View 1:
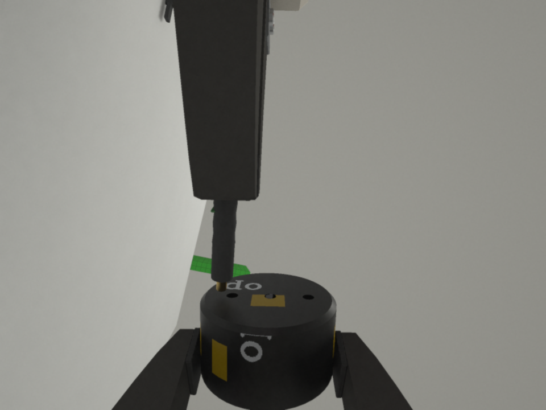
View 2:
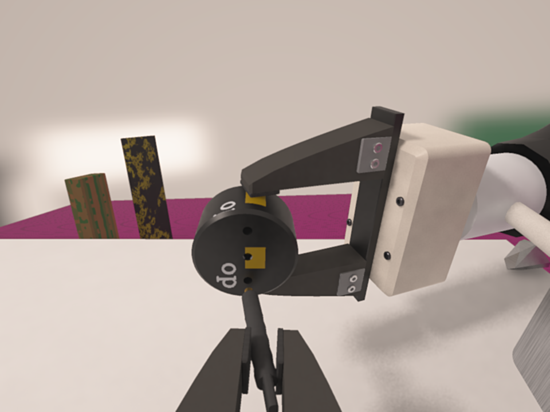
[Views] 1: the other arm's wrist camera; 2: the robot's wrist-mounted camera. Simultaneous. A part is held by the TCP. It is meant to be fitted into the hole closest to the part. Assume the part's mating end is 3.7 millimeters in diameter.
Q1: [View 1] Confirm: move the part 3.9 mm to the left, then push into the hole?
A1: No. That move goes the wrong way. Swing the part's rear end 3° to the left and 9° further from the camera, pivoting on its leading end. Shift the part 3.9 mm to the right. Then slide it straight in.
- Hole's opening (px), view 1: (232, 295)
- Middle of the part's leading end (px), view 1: (221, 289)
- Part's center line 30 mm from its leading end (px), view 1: (225, 209)
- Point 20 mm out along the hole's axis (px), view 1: (232, 241)
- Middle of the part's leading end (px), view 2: (248, 290)
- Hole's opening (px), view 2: (247, 280)
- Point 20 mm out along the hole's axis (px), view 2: (246, 312)
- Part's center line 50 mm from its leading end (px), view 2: (267, 383)
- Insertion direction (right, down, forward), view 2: [-0.06, -0.47, 0.88]
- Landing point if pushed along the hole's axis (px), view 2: (248, 286)
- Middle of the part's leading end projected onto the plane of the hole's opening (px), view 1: (221, 295)
